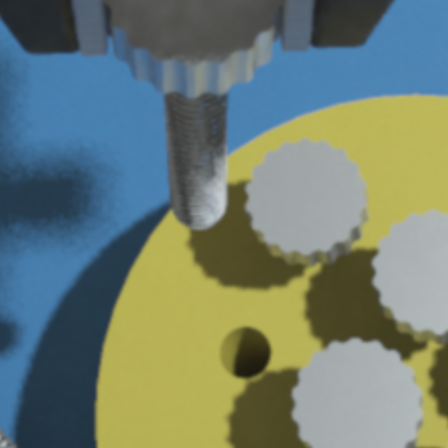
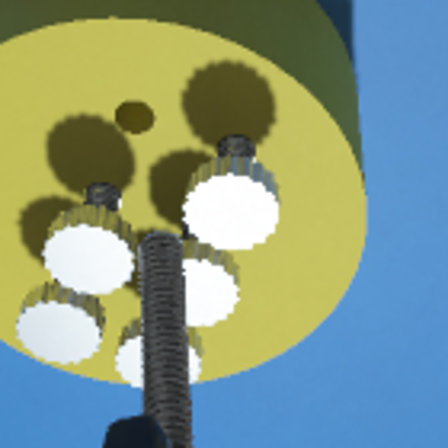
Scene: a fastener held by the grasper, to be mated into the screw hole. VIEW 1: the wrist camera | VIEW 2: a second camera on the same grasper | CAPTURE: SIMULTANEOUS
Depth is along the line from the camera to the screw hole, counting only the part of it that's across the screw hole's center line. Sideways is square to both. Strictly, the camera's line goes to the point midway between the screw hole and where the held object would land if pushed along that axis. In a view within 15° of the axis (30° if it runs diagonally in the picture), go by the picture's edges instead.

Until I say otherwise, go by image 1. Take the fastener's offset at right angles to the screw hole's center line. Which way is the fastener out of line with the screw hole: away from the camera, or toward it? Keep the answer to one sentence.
It is out of line away from the camera.

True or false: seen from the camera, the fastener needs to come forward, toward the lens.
True

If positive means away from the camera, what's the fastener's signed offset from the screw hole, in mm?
+7.2 mm

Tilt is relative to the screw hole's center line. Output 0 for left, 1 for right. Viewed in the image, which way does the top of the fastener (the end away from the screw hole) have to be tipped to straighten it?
0
